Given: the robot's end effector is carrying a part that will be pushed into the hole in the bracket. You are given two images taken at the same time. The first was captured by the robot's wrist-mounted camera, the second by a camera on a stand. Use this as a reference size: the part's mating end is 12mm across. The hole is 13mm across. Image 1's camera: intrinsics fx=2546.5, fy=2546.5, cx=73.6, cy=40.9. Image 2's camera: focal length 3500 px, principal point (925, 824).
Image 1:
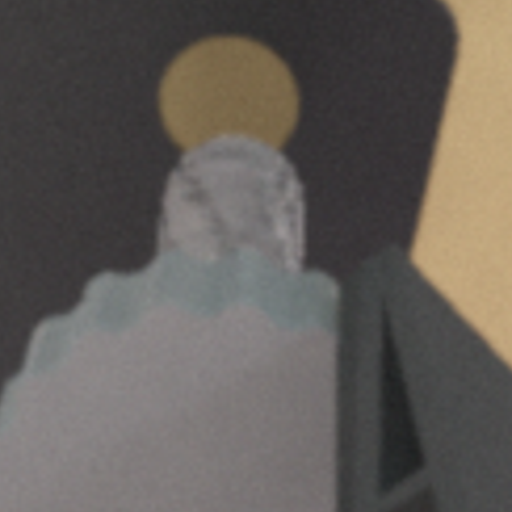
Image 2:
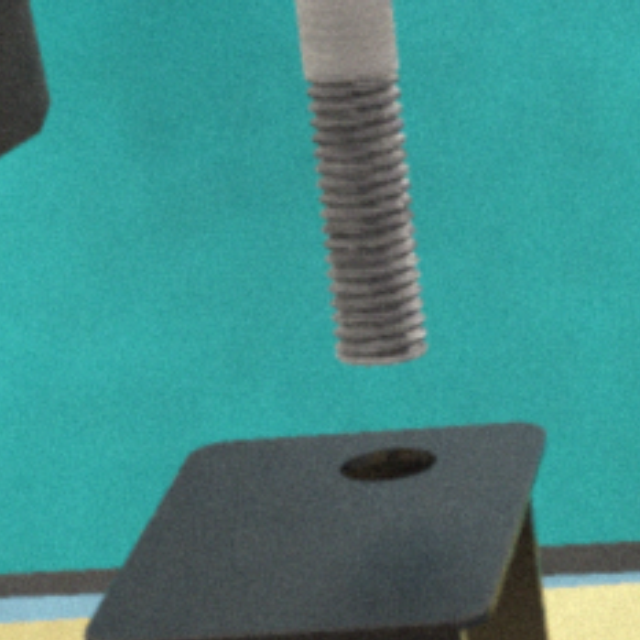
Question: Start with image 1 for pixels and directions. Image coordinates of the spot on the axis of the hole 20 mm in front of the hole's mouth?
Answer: (215, 169)
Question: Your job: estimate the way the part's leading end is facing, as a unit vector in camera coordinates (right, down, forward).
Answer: [0.08, -0.21, 0.97]
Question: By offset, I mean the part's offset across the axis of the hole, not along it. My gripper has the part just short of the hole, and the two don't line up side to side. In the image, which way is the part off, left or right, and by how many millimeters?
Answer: Right, 1.9 mm
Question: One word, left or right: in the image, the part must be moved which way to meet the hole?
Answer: left
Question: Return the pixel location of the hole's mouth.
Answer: (228, 103)
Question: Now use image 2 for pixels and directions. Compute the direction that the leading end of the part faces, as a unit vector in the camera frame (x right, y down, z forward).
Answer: [0.05, 0.92, 0.38]
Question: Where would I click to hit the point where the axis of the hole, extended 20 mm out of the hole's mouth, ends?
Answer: (366, 318)
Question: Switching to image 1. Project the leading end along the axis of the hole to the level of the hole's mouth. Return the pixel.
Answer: (242, 143)
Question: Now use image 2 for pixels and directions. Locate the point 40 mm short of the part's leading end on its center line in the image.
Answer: (348, 41)
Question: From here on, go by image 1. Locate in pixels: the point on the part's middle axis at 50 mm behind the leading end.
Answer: (220, 398)
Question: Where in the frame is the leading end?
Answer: (233, 198)
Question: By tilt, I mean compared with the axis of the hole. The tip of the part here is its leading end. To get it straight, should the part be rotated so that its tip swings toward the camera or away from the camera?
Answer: Toward the camera
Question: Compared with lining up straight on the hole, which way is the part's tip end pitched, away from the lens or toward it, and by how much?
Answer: Away from the lens, 3°
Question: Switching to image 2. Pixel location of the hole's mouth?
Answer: (388, 464)
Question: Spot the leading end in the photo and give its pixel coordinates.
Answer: (382, 354)
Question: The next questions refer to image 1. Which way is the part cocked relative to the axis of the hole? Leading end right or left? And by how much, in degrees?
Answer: Left, 1 deg
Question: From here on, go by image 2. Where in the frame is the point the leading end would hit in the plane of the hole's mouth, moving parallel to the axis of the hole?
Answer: (399, 473)
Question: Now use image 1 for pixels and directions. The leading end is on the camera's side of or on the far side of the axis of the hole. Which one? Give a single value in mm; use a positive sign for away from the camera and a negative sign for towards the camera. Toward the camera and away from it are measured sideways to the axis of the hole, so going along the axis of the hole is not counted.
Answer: 3.6
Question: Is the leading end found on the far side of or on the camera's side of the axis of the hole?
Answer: Far side
